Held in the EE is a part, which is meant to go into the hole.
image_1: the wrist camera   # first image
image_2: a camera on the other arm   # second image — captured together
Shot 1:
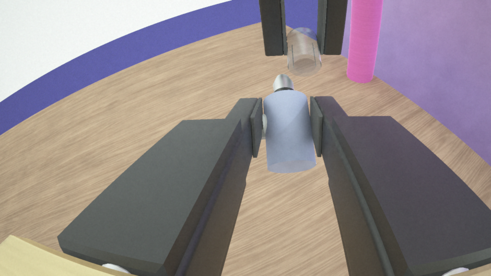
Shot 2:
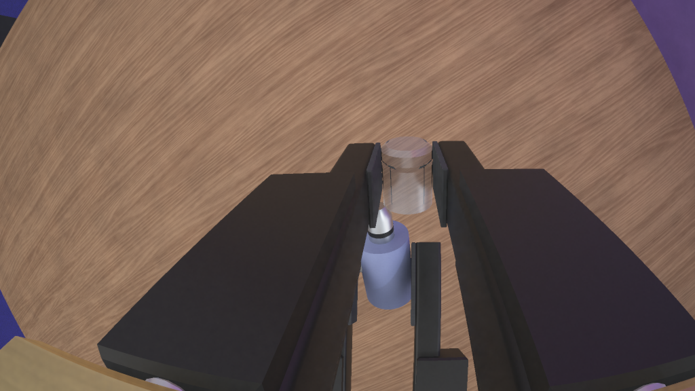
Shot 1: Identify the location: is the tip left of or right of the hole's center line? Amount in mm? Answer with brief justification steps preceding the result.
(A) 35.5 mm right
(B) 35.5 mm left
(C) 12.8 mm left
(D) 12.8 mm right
Tip at (282, 77), hole at (304, 66)
Gap along the axis ≈ 4.2 mm
Pushed straight in, it lands at (282, 71)
Its miss has a component of 22.9 px left
Scale that way ≈ 1.79 px/mm
Offset = 22.9 / 1.79 = 12.8 mm
Answer: C

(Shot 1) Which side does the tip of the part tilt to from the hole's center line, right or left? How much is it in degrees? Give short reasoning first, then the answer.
Tip at (282, 77)
50 mm back along its center line: (291, 165)
If it were straight, that would be at (283, 163)
The difference has a component of 7.7 px right
At about 2.13 px/mm, that's 7.7 / 2.13 = 3.6 mm
Its rear end leans asin(3.6 / 50) = 4° that way, so its tip points left
Answer: 4 degrees left

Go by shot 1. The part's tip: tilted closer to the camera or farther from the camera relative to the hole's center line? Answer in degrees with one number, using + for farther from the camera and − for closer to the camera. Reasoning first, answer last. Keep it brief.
If it were straight, the part would be seen about 51° from end-on
It's seen about 56° from end-on
Its rear end leans 56 - 51 = 5° farther from the camera, so its tip points closer to the camera
Answer: -5

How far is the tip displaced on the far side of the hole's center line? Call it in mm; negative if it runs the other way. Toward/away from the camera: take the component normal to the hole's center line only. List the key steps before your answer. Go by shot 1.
Shot 1: tip at (282, 77), hole at (304, 66)
Shot 2: tip at (376, 206), hole at (407, 201)
Let g be the gap along the axis, d the offset away from shot 1's camera, and s the offset to the right in shot 1
s ≈ -12.8 mm
In shot 1 it looks 5.2 mm out along the axis: 0.75 g + 0.66 d + 0.04 s = 5.2
In shot 2 it looks 1.5 mm out along the axis: 0.87 g - 0.49 d + 0.02 s = 1.5
Solving: g = 4.2 mm, d = 3.9 mm
Answer: 3.9

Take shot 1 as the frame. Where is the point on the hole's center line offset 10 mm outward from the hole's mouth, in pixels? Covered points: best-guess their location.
(306, 80)

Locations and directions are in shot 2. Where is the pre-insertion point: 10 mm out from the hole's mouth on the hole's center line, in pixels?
(408, 223)

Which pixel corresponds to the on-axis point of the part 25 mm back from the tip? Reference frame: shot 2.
(384, 252)

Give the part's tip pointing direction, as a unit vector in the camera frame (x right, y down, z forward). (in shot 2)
[-0.17, -0.84, -0.51]

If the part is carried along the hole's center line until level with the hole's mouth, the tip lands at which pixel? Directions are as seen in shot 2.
(376, 197)
